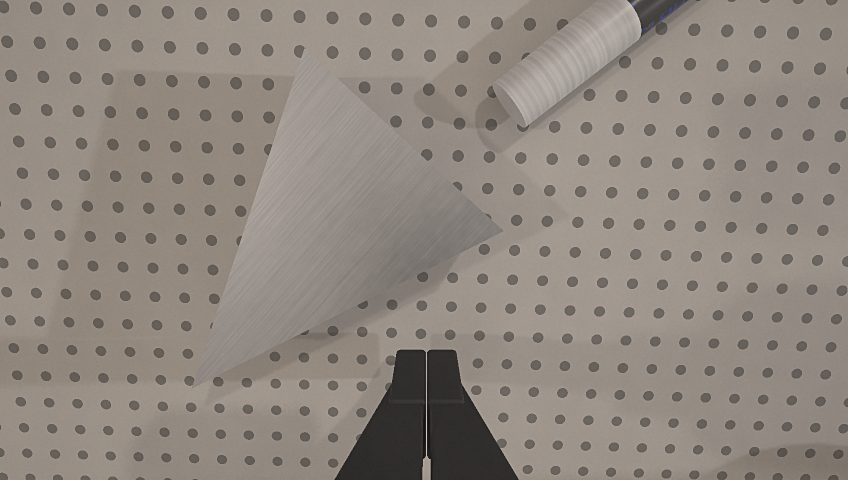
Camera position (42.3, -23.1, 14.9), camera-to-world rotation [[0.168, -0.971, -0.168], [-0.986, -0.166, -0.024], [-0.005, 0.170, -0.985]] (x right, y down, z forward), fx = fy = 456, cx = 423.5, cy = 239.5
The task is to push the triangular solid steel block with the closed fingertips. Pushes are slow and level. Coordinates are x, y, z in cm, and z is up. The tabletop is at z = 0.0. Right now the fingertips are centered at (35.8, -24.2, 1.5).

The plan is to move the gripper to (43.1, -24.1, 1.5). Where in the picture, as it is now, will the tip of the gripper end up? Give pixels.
(465, 138)

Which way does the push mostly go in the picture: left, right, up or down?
up

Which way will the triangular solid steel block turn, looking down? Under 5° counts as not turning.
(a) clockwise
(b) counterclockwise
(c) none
b
